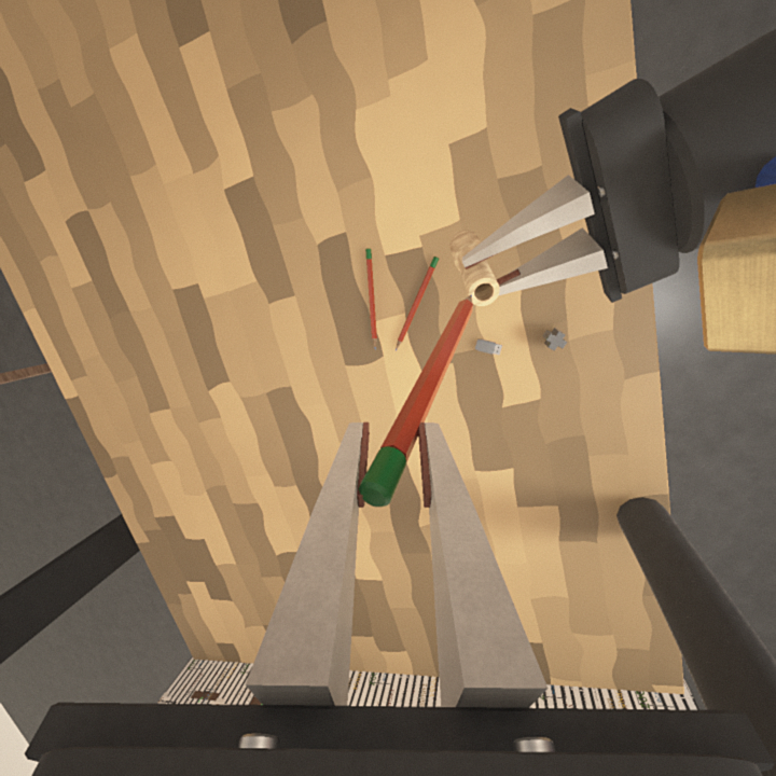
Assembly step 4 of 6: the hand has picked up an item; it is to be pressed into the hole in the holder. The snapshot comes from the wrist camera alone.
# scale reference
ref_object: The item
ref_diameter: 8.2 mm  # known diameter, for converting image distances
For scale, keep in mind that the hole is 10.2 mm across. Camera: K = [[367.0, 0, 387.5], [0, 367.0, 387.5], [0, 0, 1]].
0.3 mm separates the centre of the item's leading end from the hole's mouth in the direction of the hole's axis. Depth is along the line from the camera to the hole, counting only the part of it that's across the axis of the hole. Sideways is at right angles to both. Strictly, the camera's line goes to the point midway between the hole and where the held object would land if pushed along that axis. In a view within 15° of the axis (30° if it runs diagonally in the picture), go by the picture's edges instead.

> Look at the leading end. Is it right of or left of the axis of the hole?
left
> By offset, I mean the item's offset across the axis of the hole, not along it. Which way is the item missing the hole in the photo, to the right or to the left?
It's missing it to the left.
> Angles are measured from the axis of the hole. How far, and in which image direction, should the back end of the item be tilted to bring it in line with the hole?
14° to the right
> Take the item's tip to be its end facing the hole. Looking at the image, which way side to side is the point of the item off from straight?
Right
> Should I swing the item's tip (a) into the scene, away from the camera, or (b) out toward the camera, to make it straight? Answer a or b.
b
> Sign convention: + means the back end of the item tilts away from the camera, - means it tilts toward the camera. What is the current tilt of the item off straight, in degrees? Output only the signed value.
-15
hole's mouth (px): (483, 292)
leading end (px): (471, 295)
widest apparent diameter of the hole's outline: 20 px
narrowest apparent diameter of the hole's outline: 16 px
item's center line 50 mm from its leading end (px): (452, 333)
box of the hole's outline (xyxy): [474, 283, 493, 300]
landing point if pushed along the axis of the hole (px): (471, 295)
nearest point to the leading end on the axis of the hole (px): (484, 292)
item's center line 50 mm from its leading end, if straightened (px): (489, 348)
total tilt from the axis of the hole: 20°
